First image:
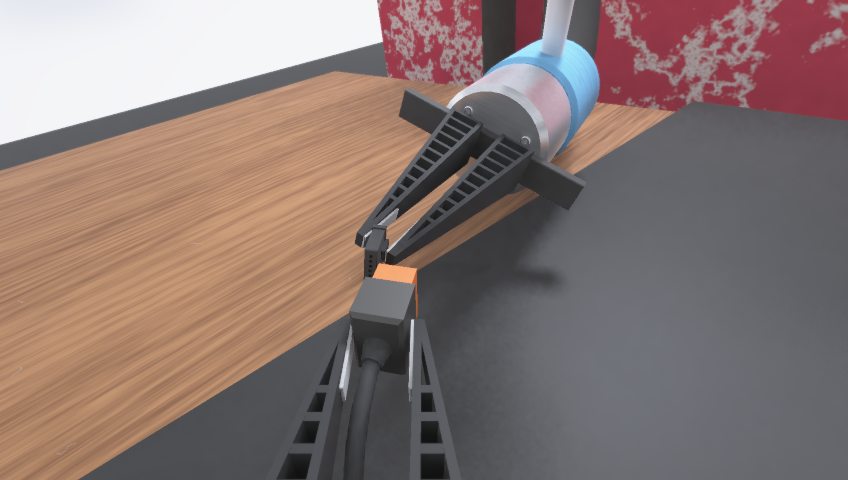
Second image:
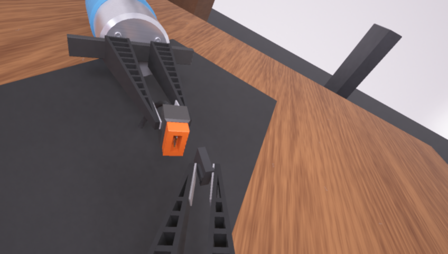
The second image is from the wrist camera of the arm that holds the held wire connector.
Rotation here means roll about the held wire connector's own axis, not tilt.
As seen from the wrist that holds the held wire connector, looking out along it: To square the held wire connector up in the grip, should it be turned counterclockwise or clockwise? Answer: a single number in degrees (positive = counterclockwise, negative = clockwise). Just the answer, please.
16
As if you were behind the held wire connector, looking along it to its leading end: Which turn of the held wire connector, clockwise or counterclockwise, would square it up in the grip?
Counterclockwise
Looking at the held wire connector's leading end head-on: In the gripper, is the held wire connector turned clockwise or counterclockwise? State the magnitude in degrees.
16° counterclockwise
